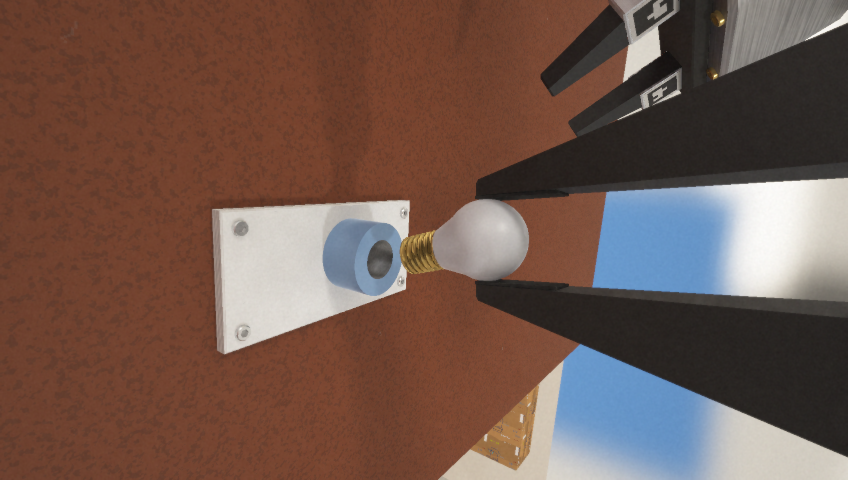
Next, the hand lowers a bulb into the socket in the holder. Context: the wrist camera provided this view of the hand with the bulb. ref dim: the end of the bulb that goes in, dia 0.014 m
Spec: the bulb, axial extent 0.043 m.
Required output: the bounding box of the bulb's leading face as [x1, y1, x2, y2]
[399, 237, 420, 274]
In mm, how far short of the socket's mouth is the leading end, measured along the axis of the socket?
13 mm
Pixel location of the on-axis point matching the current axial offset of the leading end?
(408, 265)
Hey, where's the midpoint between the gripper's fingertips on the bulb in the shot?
(482, 239)
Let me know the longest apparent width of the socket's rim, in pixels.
40 px
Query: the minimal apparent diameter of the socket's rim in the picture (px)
25 px
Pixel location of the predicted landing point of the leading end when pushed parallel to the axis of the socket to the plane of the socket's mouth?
(382, 250)
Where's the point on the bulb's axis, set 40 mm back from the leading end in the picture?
(515, 233)
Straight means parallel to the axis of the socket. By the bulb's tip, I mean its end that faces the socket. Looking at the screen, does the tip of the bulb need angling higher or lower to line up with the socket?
Higher
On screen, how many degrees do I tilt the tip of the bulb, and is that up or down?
19°, up
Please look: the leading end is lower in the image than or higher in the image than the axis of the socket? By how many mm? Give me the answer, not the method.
Higher, 4 mm
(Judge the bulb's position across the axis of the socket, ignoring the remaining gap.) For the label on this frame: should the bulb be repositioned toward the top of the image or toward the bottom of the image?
Bottom
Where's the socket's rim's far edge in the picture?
(392, 261)
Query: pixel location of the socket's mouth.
(380, 259)
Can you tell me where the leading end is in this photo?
(410, 255)
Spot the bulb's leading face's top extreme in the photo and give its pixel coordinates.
(409, 237)
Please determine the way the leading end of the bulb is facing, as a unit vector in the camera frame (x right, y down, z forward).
[-0.83, 0.19, 0.52]
